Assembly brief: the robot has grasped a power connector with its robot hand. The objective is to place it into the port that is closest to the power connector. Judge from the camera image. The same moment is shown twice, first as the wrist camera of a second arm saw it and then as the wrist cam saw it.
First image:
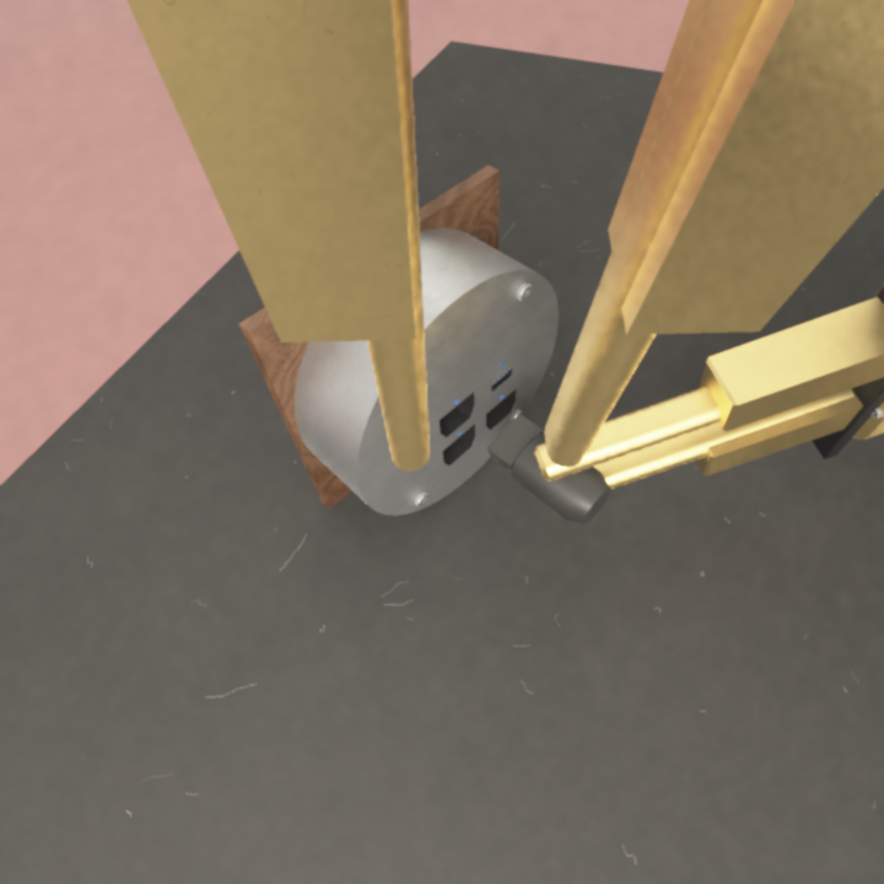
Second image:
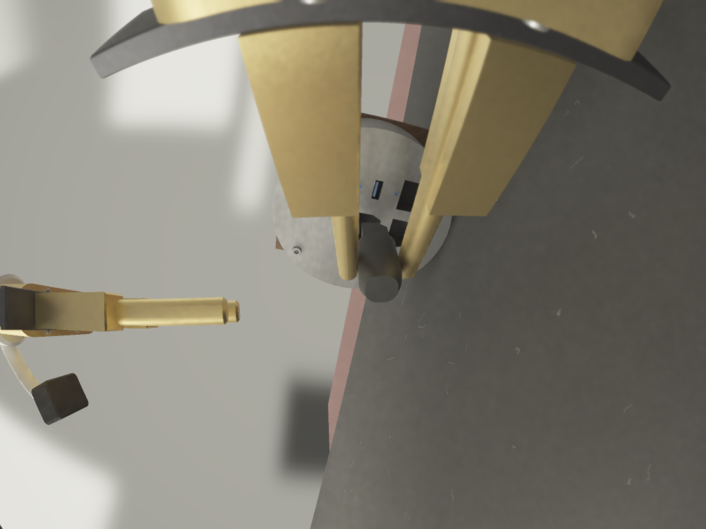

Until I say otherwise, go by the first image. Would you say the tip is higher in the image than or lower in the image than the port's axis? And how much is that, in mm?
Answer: 4.8 mm higher
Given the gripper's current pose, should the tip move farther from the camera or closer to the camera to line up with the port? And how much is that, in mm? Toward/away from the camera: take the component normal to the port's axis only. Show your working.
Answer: The first image: tip at x=505, y=438, port at x=457, y=417
The second image: tip at x=374, y=237, port at x=366, y=228
Let g be the gap along the axis, d the offset away from the first image's camera, and s the offset downward in the first image
s ≈ -4.8 mm
In the first image it looks 20.3 mm out along the axis: 0.89 g + 0.45 d = 20.3
In the second image it looks 3.5 mm across the axis (right is positive): 0.99 d + 0.15 s = 3.5
Solving: g = 20.7 mm, d = 4.3 mm
Final answer: 4.3 mm closer
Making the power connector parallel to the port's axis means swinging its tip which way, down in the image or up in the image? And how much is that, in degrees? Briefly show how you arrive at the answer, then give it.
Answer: Tip at x=505, y=438
30 mm back along its center line: x=565, y=482
If it were straight, that would be at x=565, y=483
The difference has a component of 0.2 px up in the image
At about 2.68 px/mm, that's 0.2 / 2.68 = 0.1 mm
Its tail end leans asin(0.1 / 30) = 0° that way
Final answer: 0°
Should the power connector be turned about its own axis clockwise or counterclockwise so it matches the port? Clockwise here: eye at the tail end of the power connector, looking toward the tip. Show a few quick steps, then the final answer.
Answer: Across its tip, its midline runs from x=489, y=455 to x=521, y=421
Matched to the port, that would run from x=489, y=452 to x=521, y=424
So it's rolled about 13° counterclockwise
Final answer: clockwise
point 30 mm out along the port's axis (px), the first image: x=513, y=459
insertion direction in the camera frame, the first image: [-0.70, -0.56, 0.44]
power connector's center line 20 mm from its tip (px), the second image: x=377, y=257
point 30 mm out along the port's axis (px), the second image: x=370, y=255
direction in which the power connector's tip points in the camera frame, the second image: [-0.02, -0.60, 0.80]
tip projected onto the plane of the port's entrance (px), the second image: x=371, y=220
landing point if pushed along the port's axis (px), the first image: x=468, y=410
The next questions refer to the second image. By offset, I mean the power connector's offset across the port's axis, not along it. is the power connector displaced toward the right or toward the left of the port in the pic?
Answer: toward the right
